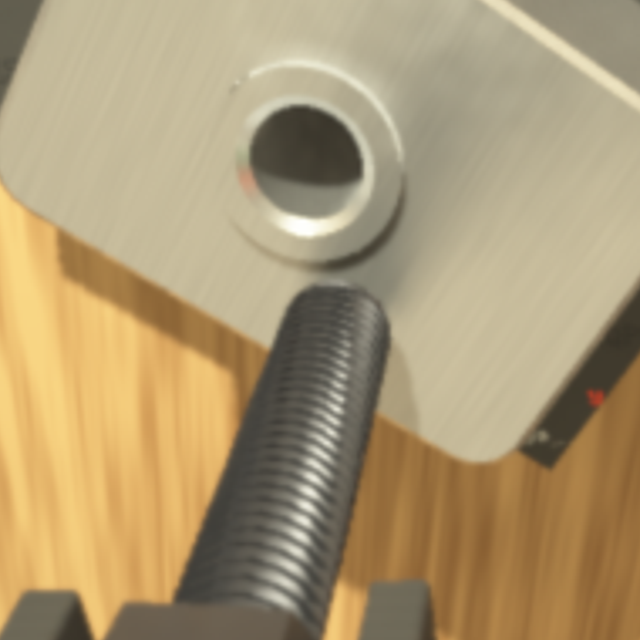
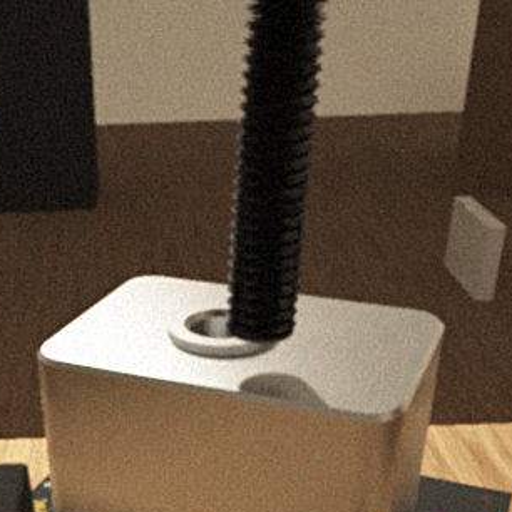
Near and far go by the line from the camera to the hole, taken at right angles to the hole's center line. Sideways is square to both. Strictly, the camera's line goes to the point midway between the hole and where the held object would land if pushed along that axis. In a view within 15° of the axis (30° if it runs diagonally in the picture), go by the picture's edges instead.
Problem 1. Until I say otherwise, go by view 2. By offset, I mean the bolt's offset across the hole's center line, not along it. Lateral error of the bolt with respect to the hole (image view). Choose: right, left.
Right
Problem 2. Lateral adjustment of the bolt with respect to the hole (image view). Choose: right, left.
Left
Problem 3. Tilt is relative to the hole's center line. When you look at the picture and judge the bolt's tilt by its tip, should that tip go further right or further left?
The tip should go further right.
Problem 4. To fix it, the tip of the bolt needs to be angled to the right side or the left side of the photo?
It needs to be angled to the right side.
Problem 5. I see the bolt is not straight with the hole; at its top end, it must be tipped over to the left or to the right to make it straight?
It must be tipped to the left.
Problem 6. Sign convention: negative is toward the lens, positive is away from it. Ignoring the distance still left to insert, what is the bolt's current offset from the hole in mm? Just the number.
-24.6
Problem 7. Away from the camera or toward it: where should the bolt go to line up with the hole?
Away from it
